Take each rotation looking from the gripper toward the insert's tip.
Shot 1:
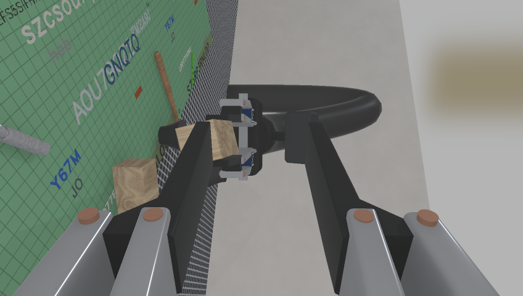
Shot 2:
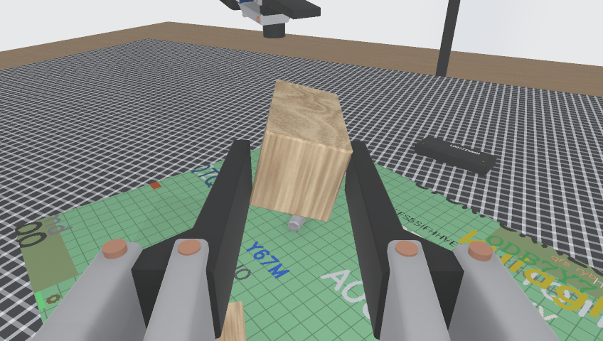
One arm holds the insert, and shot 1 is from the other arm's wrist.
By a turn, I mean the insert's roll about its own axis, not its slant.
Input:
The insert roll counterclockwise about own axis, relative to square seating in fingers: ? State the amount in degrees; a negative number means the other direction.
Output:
-14
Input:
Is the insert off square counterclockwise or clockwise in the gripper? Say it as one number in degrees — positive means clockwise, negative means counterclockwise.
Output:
+14
